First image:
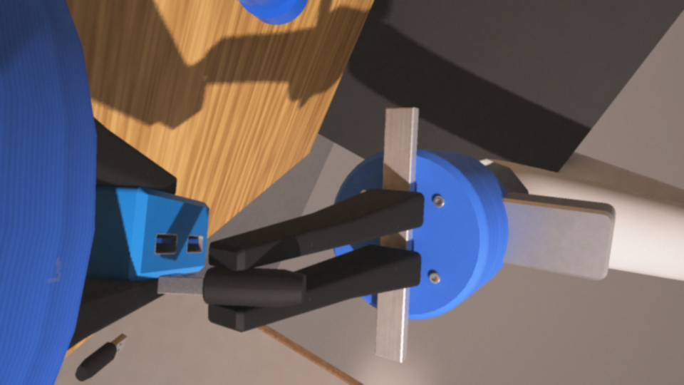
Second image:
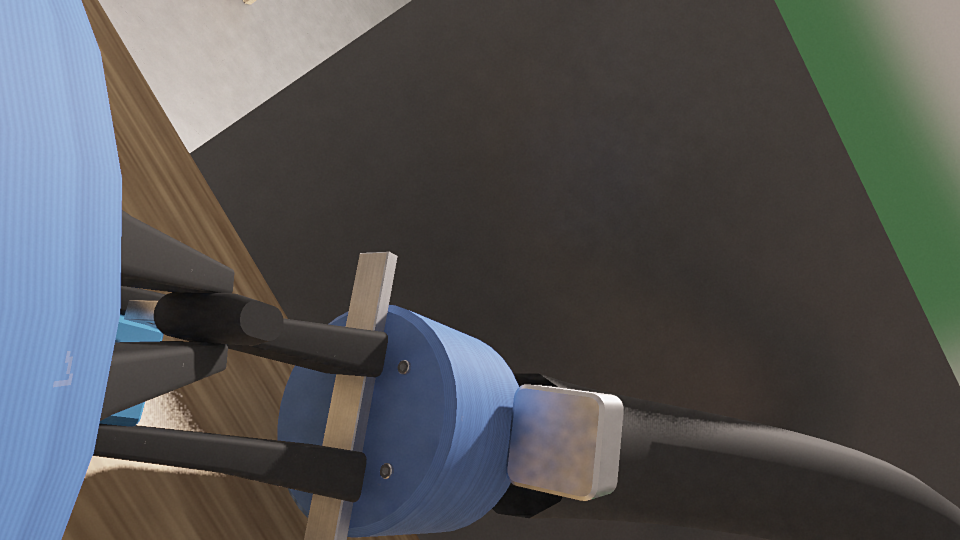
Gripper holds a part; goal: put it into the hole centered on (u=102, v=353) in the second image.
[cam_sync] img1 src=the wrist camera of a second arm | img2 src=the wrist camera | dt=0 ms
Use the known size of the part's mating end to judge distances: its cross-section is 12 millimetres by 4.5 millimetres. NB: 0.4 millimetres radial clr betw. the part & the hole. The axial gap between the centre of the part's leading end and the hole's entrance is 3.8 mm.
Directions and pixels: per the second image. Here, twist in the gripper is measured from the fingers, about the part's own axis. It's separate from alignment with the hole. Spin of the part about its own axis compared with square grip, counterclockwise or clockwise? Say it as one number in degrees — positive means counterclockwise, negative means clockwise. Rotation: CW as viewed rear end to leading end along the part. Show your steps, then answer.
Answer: Across its leading end, its midline runs from [147, 325] to [152, 306]
Square in the fingers, that would run from [149, 325] to [150, 306]
So it's rolled about 11° clockwise
Final answer: -11
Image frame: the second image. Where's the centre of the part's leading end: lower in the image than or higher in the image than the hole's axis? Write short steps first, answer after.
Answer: Leading end at [149, 315], hole at [102, 353]
Gap along the axis ≈ 3.8 mm
Pushed straight in, it lands at [139, 315]
Its miss has a component of 41.0 px up in the image
Scale that way ≈ 4.45 px/mm
Offset = 41.0 / 4.45 = 9.2 mm
Final answer: Higher
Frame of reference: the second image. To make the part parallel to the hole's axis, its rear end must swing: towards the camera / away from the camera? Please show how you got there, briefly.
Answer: Leading end at [149, 315]
30 mm back along its center line: [238, 319]
If it were straight, that would be at [244, 320]
The difference has a component of 6.3 px towards the camera
At about 3.72 px/mm, that's 6.3 / 3.72 = 1.7 mm
Its rear end leans asin(1.7 / 30) = 3° that way, so its leading end points away from the camera
Final answer: Away
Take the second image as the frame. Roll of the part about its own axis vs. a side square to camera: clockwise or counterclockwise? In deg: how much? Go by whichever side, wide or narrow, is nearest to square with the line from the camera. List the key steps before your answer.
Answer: Across its leading end, its midline runs from [147, 325] to [152, 306]
Square to the camera, that would run from [149, 325] to [150, 306]
So it's rolled about 12° clockwise
Final answer: Clockwise, 12 degrees
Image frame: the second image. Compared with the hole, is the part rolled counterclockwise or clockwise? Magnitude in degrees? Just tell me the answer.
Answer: 0 degrees
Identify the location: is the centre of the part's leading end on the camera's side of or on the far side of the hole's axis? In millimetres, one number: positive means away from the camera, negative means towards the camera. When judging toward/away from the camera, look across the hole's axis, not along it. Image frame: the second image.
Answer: 7.5
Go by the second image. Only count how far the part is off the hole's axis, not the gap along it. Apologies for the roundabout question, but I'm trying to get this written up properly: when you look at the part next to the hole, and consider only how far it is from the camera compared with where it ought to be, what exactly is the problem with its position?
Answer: It's too far from the camera
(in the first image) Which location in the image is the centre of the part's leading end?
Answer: [166, 282]
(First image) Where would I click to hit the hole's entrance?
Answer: [166, 243]
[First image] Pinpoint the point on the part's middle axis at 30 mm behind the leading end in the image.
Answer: [277, 287]
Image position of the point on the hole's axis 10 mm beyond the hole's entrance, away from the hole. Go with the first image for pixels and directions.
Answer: [200, 245]
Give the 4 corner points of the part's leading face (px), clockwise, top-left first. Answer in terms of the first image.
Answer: [158, 275], [175, 272], [174, 289], [156, 293]
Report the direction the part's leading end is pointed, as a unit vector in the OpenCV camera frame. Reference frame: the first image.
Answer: [-1.00, -0.04, 0.02]
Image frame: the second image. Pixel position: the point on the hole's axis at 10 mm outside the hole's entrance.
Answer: [131, 356]
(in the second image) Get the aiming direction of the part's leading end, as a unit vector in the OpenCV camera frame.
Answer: [-0.87, 0.01, 0.50]
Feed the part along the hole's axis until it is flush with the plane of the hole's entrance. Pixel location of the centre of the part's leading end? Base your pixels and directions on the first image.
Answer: [152, 281]
